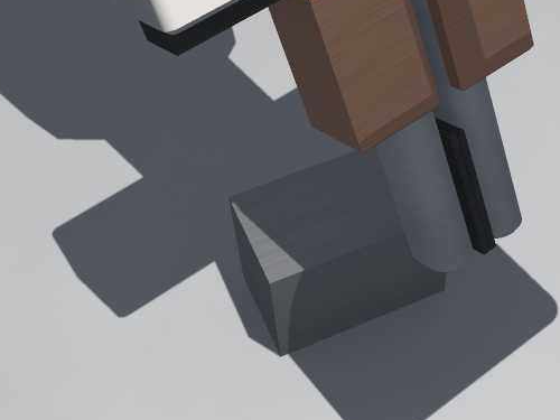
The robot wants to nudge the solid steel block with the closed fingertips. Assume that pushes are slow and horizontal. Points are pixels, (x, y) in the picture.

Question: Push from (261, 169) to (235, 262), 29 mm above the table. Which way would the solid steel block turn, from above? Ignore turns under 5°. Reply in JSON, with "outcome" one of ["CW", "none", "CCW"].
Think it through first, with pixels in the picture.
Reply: In the picture, it goes mostly down.
The center of mass is at (341, 245). Projected to the push's height, it's at (341, 231).
The push's line passes left of the center of mass.
Pushing down, left of the center of mass, turns it counterclockwise.
Answer: {"outcome": "CCW"}
